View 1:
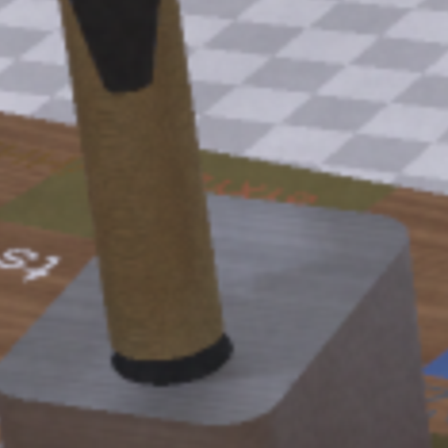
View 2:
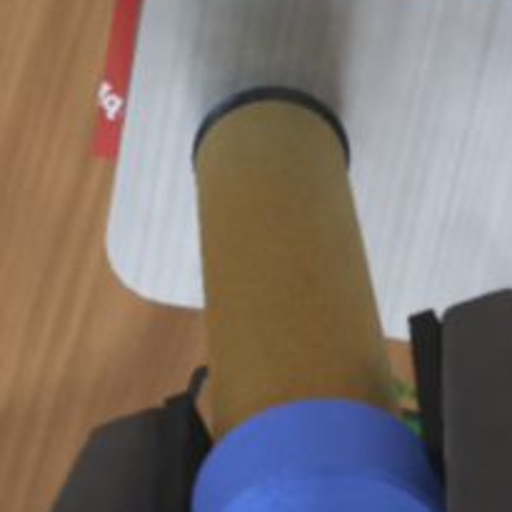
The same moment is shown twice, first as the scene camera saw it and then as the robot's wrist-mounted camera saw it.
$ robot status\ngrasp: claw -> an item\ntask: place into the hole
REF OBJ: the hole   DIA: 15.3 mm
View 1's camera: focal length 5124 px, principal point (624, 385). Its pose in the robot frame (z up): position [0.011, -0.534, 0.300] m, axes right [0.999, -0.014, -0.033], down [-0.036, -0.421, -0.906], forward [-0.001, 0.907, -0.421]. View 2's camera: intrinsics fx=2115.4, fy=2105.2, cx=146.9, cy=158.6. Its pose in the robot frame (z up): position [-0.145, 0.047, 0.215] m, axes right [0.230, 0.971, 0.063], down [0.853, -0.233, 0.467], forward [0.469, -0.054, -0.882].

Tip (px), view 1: (166, 334)
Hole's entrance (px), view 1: (172, 354)
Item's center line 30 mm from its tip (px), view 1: (135, 114)
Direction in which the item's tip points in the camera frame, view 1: [0.09, 0.88, 0.46]
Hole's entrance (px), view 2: (270, 157)
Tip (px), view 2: (269, 169)
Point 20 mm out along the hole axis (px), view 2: (272, 260)
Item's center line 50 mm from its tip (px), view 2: (312, 462)
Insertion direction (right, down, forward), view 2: [0.05, -0.45, 0.89]
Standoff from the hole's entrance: 3.0 mm
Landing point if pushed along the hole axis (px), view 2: (269, 155)
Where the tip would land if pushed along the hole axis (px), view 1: (169, 354)
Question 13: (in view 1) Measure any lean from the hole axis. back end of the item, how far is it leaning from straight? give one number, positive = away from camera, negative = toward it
+4°
